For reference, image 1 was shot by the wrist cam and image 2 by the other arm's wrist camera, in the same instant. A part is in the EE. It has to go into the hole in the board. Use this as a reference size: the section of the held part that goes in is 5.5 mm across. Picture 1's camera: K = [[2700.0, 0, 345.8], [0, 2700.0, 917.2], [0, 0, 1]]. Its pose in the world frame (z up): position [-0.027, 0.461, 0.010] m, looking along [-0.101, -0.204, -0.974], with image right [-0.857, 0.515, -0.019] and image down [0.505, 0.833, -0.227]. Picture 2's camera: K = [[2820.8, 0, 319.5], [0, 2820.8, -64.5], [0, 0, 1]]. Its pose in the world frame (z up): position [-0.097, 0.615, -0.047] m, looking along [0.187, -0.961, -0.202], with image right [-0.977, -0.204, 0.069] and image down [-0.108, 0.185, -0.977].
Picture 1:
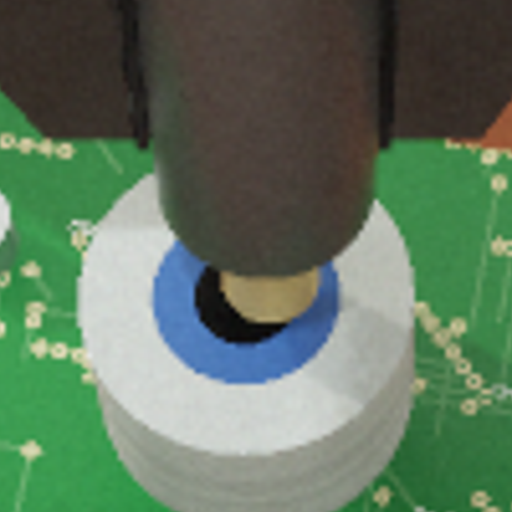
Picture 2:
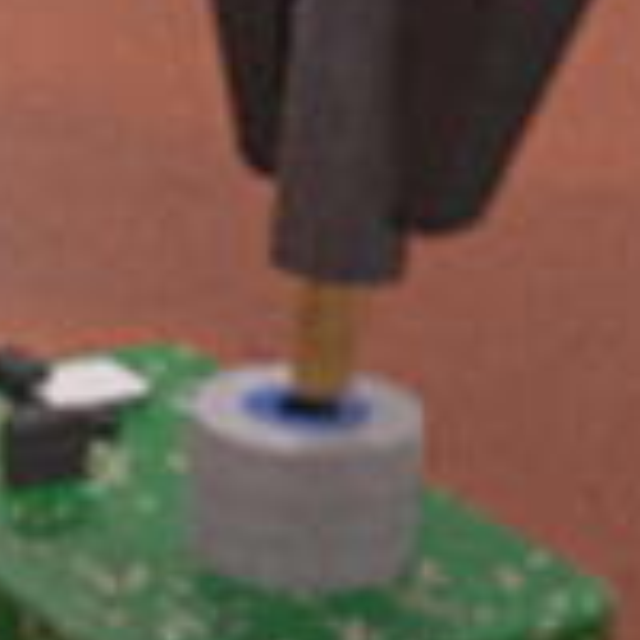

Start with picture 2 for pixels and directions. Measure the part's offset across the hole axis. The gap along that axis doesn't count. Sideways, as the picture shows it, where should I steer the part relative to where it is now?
Further left
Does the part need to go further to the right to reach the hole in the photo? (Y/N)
N
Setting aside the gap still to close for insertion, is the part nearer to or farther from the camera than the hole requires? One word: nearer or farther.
nearer
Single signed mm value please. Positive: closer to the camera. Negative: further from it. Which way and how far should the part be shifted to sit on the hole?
-1.3
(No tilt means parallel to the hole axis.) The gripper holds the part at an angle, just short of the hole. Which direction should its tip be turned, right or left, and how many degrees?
Right, 3.3 degrees
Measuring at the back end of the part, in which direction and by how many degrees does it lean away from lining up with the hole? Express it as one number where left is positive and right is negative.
-3.3°
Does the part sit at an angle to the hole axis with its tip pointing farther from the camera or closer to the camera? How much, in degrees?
Closer, 1.7°
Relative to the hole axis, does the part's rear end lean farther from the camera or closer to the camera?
Farther
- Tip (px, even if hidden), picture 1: [271, 287]
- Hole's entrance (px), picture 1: [246, 297]
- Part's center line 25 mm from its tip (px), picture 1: [259, 22]
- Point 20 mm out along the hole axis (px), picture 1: [224, 118]
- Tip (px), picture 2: [319, 392]
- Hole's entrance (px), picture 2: [307, 407]
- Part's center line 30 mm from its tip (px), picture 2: [366, 41]
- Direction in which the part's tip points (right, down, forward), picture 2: [-0.13, 0.98, 0.17]
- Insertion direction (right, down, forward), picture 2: [-0.07, 0.98, 0.20]
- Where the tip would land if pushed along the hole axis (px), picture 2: [318, 414]
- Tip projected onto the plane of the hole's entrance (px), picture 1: [272, 302]
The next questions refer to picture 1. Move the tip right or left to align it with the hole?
Left
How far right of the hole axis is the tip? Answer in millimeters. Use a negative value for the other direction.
1.5
